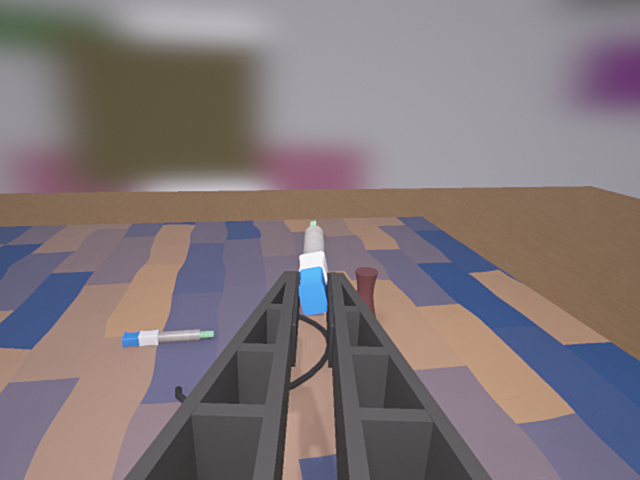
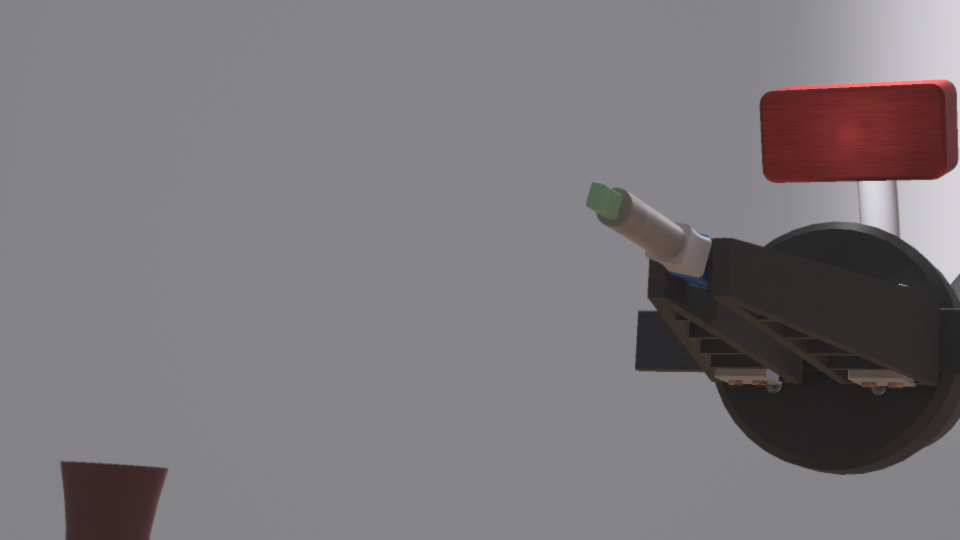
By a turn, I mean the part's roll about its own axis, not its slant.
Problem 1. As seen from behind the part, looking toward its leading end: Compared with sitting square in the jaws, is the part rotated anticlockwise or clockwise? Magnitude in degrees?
13 degrees anticlockwise
